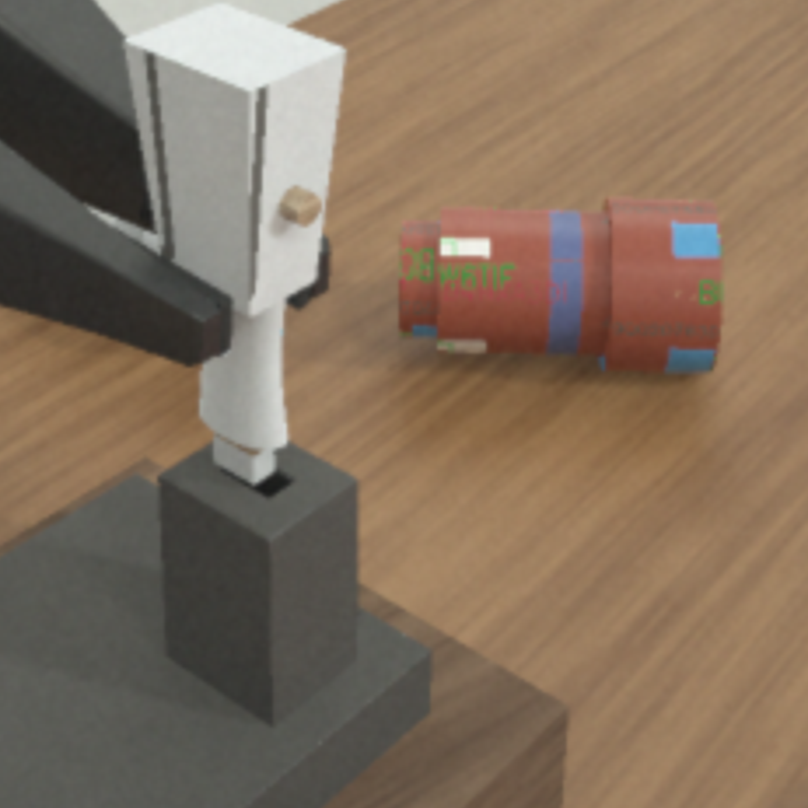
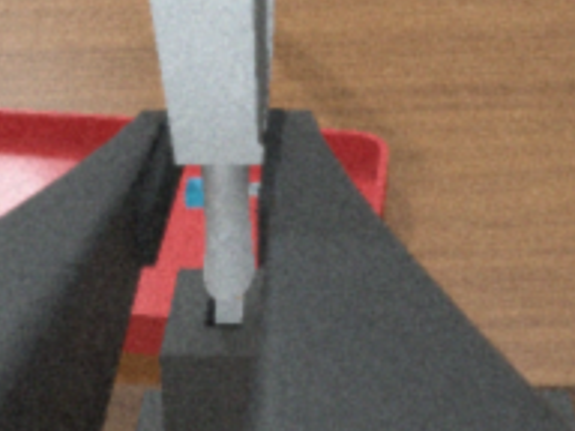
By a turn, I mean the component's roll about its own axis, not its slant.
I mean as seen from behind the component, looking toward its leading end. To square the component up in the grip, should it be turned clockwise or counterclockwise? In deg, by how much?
0°
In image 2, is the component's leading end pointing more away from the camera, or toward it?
away
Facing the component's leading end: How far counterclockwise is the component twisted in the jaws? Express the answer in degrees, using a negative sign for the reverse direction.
0
